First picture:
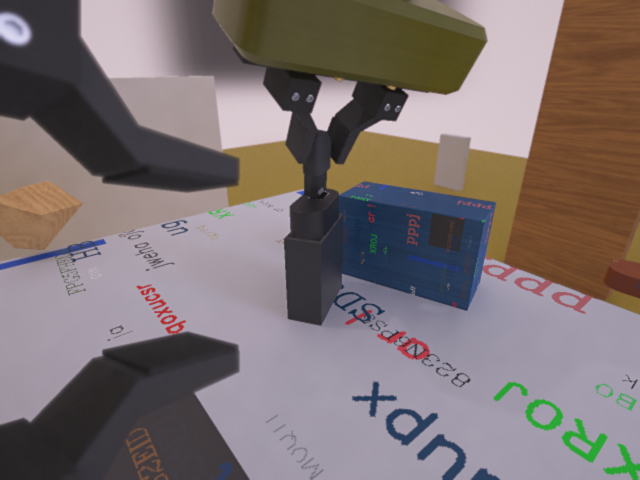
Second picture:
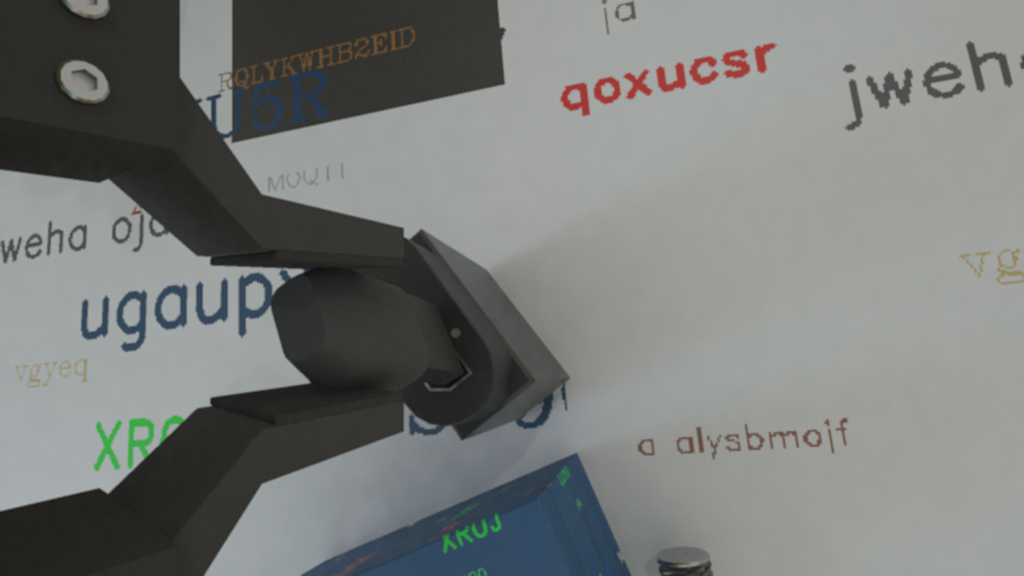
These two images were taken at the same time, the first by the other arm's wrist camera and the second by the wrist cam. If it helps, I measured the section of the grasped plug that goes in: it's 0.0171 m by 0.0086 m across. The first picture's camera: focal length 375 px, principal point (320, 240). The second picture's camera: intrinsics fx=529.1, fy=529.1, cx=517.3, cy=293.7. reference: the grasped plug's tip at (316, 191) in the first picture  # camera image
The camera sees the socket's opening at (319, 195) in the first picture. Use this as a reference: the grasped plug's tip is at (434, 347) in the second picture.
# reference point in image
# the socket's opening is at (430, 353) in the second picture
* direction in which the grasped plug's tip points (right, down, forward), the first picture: [-0.02, 0.82, 0.57]
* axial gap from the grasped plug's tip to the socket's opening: 2.3 mm
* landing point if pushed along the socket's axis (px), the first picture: (316, 195)
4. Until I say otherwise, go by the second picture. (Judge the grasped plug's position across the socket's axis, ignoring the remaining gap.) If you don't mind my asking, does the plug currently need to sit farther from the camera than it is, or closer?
farther
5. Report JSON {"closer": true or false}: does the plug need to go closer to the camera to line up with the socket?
{"closer": false}
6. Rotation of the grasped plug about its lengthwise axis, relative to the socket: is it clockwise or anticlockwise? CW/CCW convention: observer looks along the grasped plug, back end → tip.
clockwise
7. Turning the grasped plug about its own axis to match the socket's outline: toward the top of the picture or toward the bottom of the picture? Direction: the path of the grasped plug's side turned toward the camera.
up
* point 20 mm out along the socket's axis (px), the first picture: (319, 165)
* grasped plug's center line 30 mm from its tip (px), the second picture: (338, 326)
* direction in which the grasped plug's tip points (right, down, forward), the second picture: [0.38, 0.21, 0.90]
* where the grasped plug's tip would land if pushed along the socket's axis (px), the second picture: (438, 347)
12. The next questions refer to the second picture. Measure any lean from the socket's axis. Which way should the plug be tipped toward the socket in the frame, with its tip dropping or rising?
rising
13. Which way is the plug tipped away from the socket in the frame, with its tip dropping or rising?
dropping
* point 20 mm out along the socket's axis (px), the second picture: (388, 350)
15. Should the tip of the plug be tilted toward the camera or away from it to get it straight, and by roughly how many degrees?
Away from the camera, 9.3°
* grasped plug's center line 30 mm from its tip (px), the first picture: (317, 147)
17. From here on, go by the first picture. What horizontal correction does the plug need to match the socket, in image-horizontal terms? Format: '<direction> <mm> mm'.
right 2.0 mm
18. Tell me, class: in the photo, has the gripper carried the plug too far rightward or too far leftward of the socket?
It has carried it too far leftward.
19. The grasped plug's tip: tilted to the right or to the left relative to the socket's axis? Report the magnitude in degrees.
left, 1.3°
